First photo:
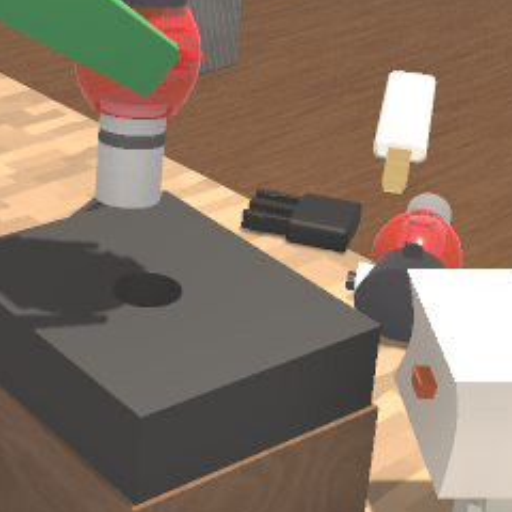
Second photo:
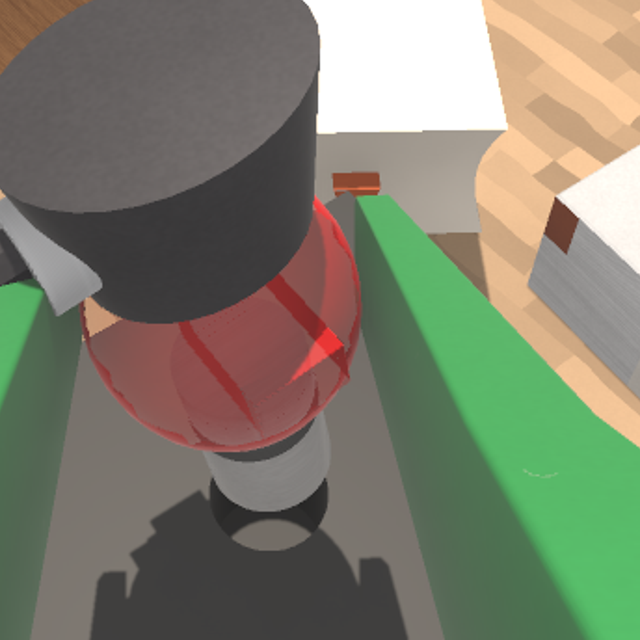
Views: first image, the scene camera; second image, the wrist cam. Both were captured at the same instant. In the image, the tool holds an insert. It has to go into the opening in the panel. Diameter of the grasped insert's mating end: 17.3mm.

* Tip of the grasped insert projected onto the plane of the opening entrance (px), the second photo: [269, 531]

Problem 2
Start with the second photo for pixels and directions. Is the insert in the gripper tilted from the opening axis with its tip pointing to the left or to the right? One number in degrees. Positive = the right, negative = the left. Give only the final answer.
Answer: 9

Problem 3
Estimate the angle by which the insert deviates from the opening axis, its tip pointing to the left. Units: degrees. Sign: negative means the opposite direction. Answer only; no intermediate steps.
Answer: -9
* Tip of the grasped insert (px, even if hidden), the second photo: [271, 456]

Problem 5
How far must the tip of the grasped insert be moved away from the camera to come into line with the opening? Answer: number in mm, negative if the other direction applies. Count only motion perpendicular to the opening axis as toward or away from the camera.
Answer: 6.5
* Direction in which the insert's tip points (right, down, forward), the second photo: [0.17, 0.64, 0.75]
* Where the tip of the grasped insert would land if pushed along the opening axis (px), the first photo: [122, 289]
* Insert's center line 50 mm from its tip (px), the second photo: [203, 248]

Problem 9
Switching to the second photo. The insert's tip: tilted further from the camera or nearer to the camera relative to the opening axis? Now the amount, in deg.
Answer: Nearer, 1 degree

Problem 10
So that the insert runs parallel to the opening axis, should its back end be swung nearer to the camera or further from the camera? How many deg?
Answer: Nearer, 1 degree
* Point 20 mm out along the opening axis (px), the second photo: [269, 437]
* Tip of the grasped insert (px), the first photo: [127, 198]
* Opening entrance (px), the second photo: [268, 492]
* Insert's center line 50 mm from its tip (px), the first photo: [140, 11]
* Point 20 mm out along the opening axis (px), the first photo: [150, 223]
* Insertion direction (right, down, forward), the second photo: [0.01, 0.63, 0.78]

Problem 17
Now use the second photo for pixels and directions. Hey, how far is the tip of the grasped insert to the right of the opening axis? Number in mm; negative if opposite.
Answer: 0.3
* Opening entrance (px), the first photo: [146, 289]
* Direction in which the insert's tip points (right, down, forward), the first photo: [-0.08, 0.96, 0.26]
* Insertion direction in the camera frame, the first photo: [-0.07, 0.91, 0.41]
